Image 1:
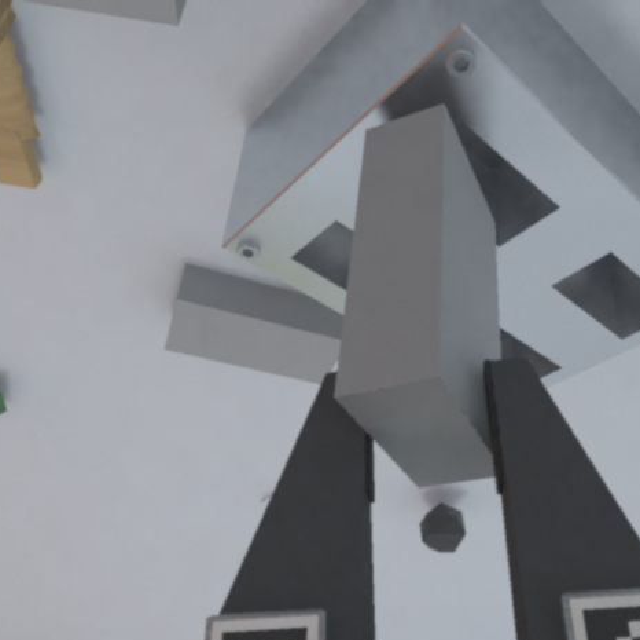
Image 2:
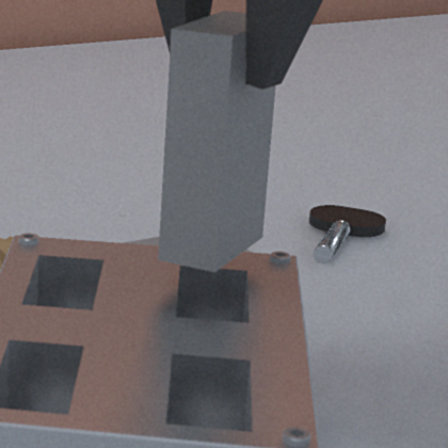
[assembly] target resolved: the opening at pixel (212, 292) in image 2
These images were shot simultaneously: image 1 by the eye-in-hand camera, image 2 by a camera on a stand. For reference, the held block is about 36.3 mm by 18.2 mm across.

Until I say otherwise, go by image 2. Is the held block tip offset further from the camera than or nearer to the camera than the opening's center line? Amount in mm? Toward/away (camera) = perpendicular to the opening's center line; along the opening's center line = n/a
15.6 mm further
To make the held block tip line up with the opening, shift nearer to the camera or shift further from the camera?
nearer
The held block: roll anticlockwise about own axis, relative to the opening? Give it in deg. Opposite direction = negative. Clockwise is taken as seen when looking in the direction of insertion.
-23.3
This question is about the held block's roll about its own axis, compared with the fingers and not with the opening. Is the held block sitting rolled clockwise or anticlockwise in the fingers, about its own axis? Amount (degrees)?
19.3° anticlockwise
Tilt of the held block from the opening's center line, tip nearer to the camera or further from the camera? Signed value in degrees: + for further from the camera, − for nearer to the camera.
-2.0
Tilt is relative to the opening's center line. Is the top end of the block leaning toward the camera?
No
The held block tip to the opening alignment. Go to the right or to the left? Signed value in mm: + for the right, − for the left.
1.5
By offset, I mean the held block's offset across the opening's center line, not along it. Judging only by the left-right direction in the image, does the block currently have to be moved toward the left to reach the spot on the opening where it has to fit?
No
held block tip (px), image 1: (434, 179)
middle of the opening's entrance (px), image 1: (481, 189)
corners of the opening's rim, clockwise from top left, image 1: (397, 169), (459, 118), (560, 207), (499, 247)
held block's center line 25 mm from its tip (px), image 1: (432, 258)
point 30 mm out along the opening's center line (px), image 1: (487, 280)
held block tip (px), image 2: (211, 248)
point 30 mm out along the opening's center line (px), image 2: (221, 197)
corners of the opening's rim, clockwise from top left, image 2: (179, 265), (247, 270), (249, 323), (175, 317)
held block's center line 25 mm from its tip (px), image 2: (217, 169)
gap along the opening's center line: 7.8 mm
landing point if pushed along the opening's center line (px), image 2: (209, 272)
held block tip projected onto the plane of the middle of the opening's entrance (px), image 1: (434, 156)
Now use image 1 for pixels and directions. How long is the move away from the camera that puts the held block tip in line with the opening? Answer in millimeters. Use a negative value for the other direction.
11.1
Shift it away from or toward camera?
Away
